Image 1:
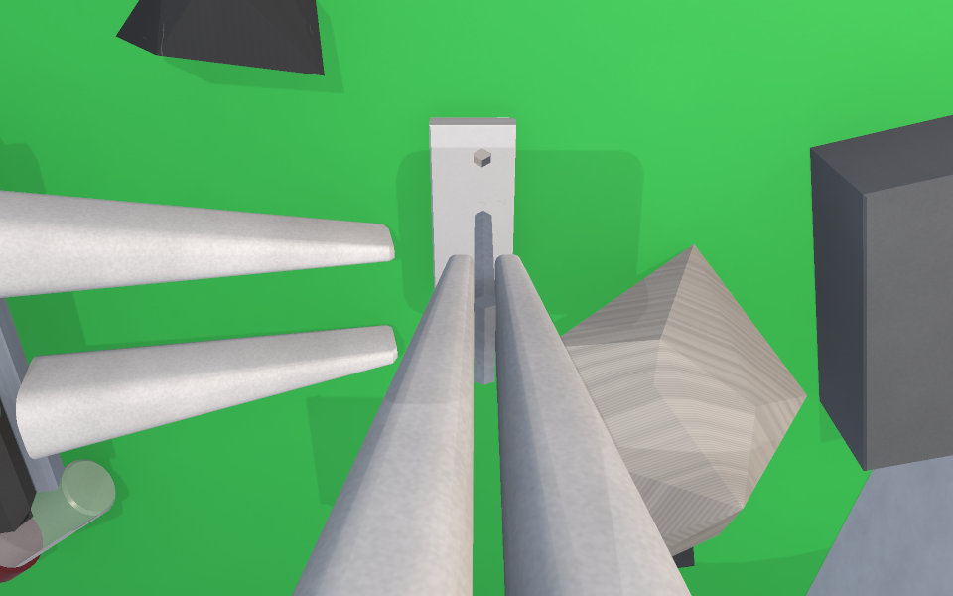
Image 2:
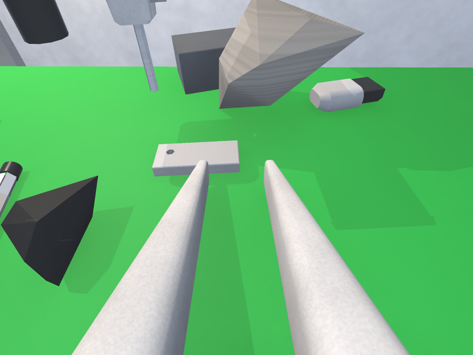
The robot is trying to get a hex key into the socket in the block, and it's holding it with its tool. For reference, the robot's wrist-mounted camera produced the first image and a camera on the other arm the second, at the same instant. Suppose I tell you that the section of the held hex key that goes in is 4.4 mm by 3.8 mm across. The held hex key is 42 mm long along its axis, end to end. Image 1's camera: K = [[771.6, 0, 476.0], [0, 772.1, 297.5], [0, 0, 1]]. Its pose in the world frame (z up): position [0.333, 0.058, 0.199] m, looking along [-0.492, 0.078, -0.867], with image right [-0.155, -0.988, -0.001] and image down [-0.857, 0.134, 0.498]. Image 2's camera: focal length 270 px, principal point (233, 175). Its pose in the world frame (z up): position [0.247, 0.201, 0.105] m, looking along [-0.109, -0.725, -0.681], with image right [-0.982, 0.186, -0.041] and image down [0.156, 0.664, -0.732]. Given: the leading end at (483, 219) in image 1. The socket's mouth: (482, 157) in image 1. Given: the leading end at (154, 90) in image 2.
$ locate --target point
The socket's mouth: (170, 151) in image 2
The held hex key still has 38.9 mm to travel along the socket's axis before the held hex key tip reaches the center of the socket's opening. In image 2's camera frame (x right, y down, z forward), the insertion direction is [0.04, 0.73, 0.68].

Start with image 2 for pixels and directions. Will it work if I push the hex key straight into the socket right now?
Yes. It's lined up and straight, so slide it straight in.
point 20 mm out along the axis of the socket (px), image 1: (482, 186)
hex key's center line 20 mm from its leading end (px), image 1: (483, 261)
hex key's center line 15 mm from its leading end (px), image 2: (146, 59)
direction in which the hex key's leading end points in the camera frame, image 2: [0.04, 0.73, 0.68]
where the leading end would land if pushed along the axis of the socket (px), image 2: (170, 151)
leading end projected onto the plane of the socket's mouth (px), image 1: (482, 157)
